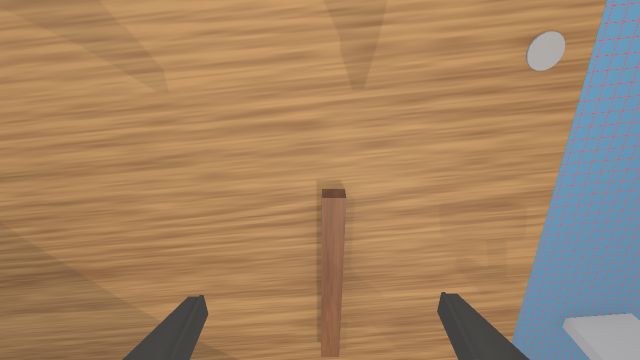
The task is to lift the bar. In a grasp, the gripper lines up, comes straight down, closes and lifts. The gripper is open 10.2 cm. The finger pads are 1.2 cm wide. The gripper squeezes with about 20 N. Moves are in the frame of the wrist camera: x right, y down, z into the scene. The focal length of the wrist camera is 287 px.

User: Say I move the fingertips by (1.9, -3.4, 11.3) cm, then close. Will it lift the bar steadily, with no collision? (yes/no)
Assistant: yes

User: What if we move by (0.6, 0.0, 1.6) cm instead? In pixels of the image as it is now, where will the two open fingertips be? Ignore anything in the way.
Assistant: (230, 290) and (437, 287)

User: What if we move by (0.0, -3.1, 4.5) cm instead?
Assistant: (236, 220) and (407, 217)

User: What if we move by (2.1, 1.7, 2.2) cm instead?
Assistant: (264, 318) and (462, 316)

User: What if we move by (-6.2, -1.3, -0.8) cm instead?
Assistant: (47, 282) and (295, 279)

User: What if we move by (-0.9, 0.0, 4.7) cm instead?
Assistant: (223, 270) and (392, 268)

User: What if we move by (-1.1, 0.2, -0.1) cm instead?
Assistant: (180, 311) and (415, 308)

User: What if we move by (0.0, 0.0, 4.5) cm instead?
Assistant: (236, 271) and (407, 269)

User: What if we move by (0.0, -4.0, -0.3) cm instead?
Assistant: (203, 213) and (442, 210)
